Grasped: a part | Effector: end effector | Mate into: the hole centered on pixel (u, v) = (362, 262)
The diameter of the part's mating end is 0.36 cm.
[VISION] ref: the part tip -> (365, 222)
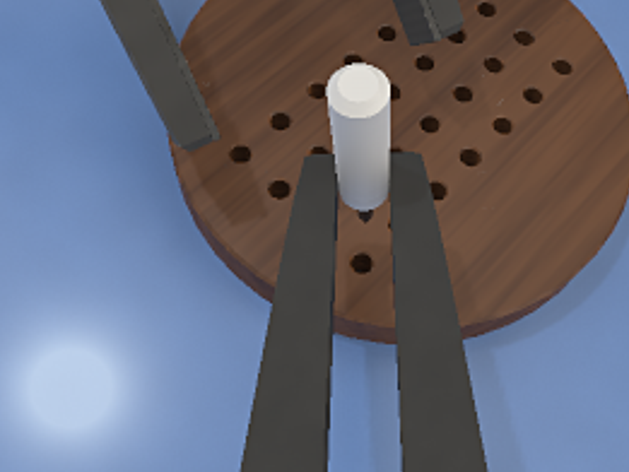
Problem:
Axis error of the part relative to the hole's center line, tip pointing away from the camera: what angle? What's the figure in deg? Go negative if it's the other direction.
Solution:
4
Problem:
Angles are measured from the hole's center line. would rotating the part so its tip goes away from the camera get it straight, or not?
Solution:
no
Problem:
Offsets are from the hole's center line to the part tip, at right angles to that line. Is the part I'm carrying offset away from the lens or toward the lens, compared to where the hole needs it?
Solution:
It's offset away from the lens.
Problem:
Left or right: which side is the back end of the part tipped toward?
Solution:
Left
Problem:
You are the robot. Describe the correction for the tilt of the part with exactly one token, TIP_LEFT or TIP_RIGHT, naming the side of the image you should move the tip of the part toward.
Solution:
TIP_LEFT
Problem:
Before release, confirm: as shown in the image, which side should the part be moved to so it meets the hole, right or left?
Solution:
Right
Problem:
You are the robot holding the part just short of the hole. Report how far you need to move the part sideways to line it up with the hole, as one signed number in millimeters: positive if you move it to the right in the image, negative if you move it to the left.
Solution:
+2 mm
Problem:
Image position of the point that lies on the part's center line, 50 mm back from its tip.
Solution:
(360, 117)
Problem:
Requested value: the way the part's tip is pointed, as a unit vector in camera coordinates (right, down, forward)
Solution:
[0.02, 0.41, 0.91]
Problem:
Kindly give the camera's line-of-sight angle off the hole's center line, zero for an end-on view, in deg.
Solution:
22°
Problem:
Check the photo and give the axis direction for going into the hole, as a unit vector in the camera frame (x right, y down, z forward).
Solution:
[-0.10, 0.44, 0.89]
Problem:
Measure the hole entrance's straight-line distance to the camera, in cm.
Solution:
19.1 cm
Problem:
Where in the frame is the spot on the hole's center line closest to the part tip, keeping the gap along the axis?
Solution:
(366, 246)
